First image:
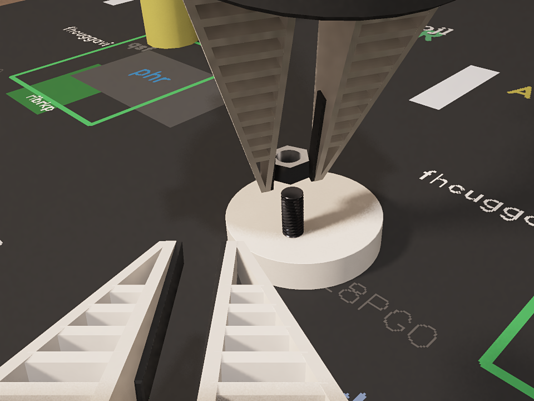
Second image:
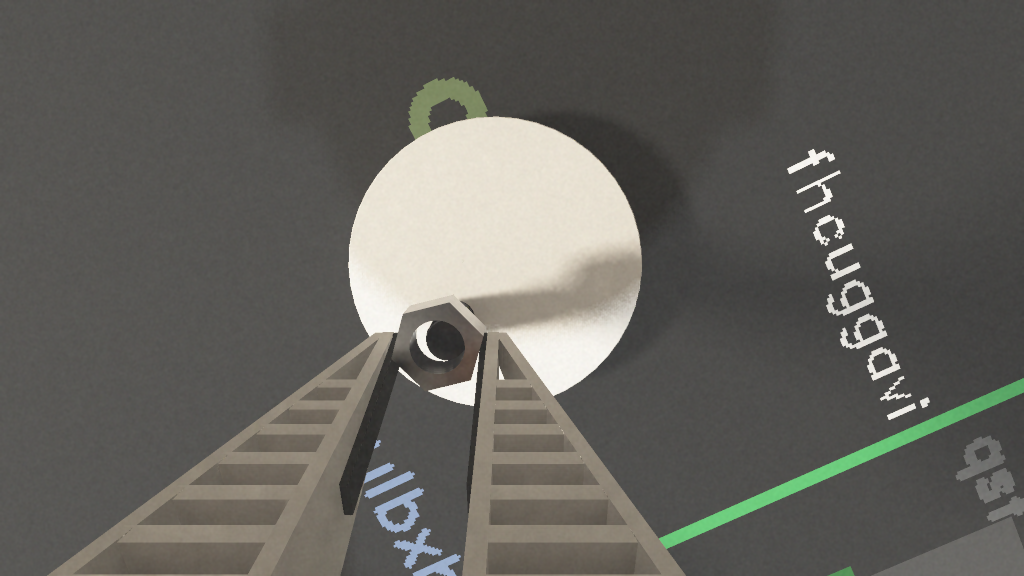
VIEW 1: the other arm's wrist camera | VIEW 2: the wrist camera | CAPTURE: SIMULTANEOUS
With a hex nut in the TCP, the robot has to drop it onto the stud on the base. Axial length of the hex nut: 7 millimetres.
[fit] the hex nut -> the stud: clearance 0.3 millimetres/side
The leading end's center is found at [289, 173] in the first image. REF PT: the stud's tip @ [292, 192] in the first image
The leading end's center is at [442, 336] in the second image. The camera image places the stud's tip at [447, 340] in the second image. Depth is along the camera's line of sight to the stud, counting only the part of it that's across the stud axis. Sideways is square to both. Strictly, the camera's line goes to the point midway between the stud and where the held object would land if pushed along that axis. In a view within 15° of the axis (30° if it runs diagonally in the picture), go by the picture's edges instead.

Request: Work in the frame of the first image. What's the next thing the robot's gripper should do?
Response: Shift the hex nut 1 mm right and 2 mm toward the camera. Then push it straight on.
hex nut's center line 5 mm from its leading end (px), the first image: [288, 160]
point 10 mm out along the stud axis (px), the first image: [291, 167]
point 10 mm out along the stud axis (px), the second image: [440, 356]
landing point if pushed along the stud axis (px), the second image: [446, 327]
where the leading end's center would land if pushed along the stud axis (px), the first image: [289, 188]
